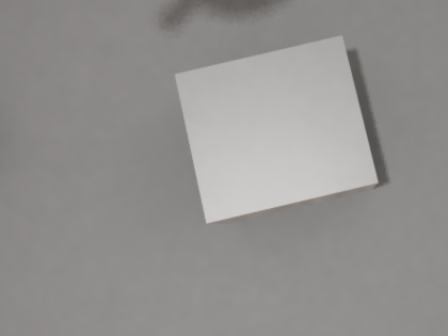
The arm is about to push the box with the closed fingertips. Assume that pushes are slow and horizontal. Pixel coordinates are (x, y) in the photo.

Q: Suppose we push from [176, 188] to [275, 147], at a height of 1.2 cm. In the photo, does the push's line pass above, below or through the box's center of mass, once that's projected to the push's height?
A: Through it

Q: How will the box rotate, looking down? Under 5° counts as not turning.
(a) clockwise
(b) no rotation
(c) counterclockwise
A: b
